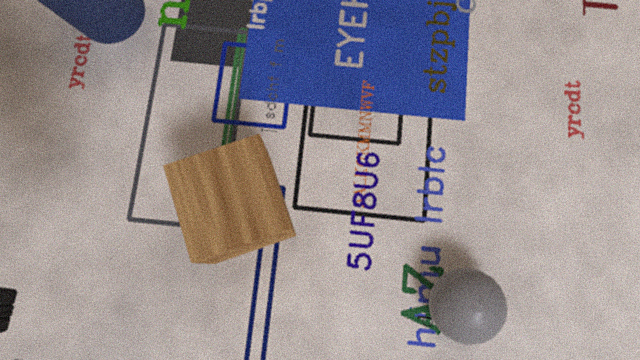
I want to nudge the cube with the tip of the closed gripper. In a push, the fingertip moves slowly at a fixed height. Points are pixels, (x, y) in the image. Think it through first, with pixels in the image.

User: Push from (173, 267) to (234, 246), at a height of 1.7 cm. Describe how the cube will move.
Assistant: Center of mass: (235, 203)
Looking along the push, its line passes 2.5 cm right of the center of mass.
Pushing on the right turns it counterclockwise.
Answer: It slides, and turns counterclockwise by about 20° (seen from above).
